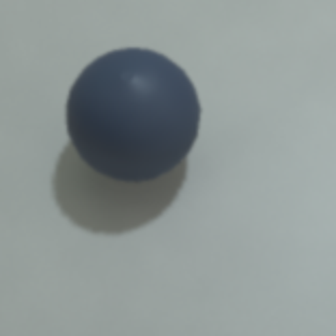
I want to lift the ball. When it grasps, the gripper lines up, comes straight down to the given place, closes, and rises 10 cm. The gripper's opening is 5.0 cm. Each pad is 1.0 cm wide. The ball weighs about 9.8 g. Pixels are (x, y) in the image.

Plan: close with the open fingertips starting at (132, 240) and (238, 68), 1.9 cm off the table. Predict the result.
A finger catches its edge, and pushes it aside.
